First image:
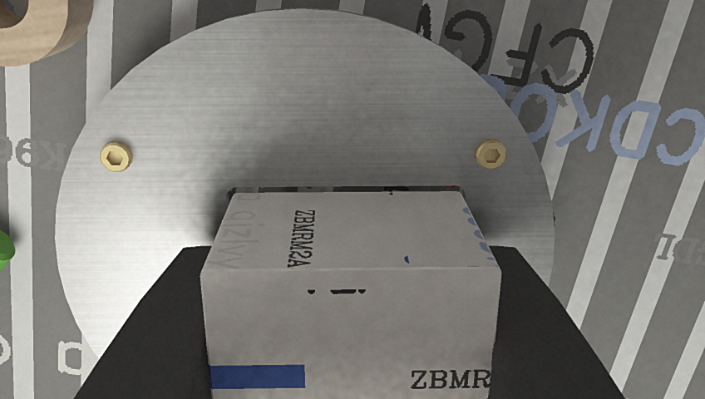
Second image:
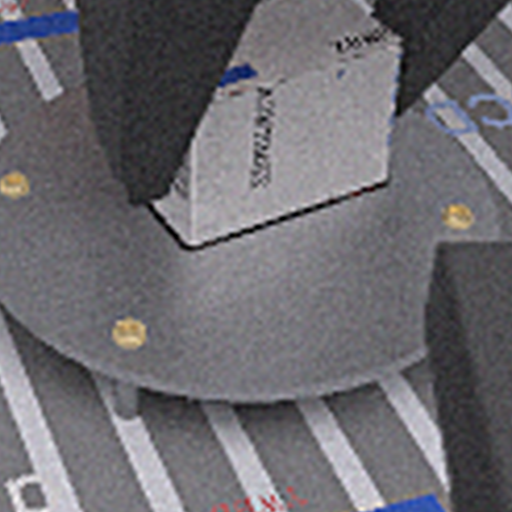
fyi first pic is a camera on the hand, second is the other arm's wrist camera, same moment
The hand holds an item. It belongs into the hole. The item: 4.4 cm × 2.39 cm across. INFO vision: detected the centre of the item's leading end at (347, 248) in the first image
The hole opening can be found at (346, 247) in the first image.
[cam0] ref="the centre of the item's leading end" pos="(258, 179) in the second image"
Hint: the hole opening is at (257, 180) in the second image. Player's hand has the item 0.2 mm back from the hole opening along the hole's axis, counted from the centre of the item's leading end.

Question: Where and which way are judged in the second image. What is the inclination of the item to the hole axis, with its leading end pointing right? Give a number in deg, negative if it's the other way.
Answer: 0

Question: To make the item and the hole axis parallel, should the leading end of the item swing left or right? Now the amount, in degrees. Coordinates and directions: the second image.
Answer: 0°

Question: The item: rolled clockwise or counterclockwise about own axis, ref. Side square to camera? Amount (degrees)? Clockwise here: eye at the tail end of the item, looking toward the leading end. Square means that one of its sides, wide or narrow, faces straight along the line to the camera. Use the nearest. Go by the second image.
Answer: Counterclockwise, 34°

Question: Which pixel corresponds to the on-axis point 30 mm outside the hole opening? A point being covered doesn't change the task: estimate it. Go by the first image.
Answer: (349, 331)

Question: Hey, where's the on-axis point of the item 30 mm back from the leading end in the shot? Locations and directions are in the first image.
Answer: (351, 332)

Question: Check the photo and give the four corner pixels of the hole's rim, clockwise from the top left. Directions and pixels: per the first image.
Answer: (225, 187), (466, 185), (457, 303), (234, 305)

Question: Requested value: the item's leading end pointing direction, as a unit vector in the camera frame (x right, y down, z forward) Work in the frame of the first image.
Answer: [-0.02, -0.37, 0.93]

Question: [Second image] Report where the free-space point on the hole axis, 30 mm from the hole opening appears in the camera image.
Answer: (265, 50)

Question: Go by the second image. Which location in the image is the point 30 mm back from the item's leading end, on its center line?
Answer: (266, 49)

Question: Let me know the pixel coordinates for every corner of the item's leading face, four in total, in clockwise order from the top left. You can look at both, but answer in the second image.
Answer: (128, 177), (320, 116), (388, 180), (189, 248)

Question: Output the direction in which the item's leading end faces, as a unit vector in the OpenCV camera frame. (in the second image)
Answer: [0.00, 0.81, 0.59]

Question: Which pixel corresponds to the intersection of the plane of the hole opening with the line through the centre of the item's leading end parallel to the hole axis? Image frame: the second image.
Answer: (258, 180)

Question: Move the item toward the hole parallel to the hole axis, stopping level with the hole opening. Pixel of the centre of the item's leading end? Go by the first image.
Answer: (347, 247)
